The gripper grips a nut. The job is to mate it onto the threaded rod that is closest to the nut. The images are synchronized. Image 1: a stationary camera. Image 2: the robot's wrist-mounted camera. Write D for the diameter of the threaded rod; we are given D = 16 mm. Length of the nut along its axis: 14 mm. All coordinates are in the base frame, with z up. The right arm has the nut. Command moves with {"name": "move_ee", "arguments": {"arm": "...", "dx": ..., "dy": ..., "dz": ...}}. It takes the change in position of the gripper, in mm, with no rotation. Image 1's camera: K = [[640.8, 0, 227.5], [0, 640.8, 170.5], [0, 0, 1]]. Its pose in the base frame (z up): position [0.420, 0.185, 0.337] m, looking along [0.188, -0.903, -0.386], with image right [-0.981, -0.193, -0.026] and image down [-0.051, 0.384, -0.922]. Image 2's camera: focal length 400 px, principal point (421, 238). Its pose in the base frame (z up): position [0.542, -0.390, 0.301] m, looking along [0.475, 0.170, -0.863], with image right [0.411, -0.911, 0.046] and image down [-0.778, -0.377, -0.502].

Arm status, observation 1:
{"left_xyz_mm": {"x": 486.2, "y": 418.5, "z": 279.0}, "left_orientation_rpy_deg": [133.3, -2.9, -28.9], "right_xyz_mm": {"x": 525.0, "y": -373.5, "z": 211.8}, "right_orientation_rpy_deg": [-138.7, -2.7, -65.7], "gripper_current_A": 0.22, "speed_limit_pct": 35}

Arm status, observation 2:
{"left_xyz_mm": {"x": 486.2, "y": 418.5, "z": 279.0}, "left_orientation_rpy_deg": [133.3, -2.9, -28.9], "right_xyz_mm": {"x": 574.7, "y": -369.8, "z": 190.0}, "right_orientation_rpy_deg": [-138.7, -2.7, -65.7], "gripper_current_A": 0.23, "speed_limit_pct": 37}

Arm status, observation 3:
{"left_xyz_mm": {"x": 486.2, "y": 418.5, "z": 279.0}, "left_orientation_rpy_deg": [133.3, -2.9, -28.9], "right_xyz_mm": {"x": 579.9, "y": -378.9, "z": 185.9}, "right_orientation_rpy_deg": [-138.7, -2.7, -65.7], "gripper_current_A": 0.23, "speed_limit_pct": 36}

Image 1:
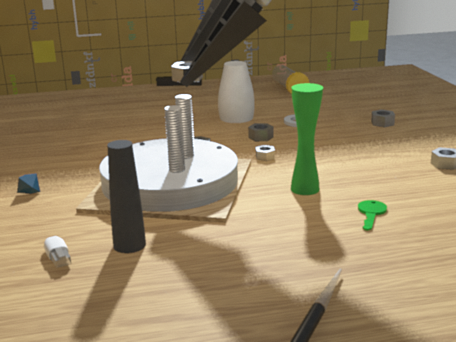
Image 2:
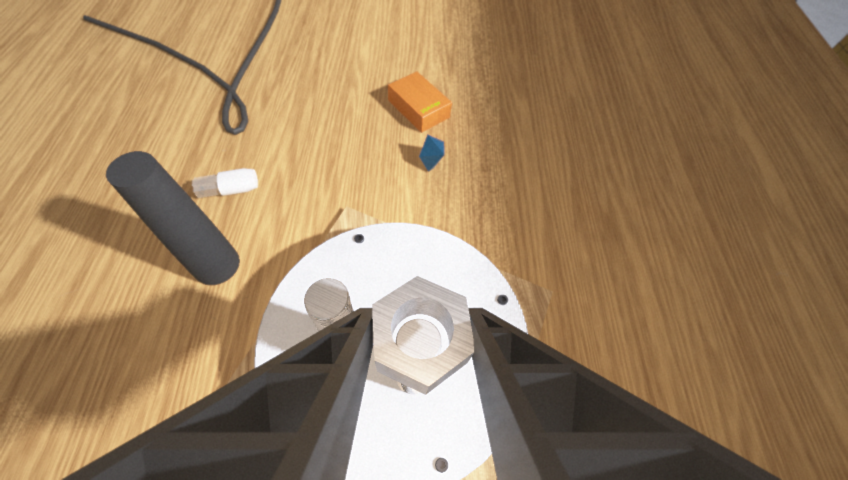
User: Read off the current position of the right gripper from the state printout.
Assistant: {"x": 579.9, "y": -378.9, "z": 185.9}
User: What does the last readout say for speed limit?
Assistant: 36%
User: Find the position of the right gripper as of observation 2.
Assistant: {"x": 574.7, "y": -369.8, "z": 190.0}
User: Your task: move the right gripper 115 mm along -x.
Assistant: {"name": "move_ee", "arguments": {"arm": "right", "dx": -115.0, "dy": 0.0, "dz": 0.0}}
